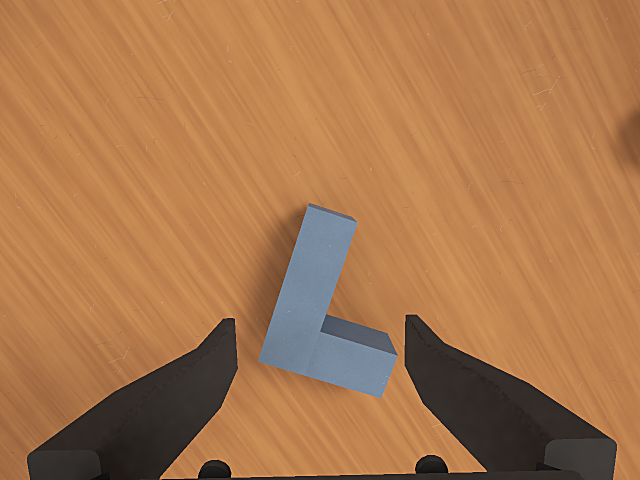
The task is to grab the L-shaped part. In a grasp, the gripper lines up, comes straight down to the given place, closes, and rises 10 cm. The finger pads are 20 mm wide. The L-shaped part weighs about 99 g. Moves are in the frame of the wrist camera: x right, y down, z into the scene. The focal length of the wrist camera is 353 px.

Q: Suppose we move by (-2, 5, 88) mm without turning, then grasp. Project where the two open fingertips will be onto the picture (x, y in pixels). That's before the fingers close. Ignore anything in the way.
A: (267, 309) and (366, 307)

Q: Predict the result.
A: It's held firmly, and lifts cleanly.

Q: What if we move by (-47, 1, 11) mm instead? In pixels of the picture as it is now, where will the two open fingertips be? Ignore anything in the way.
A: (123, 338) and (279, 335)

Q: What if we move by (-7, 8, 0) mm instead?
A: (216, 366) and (384, 362)
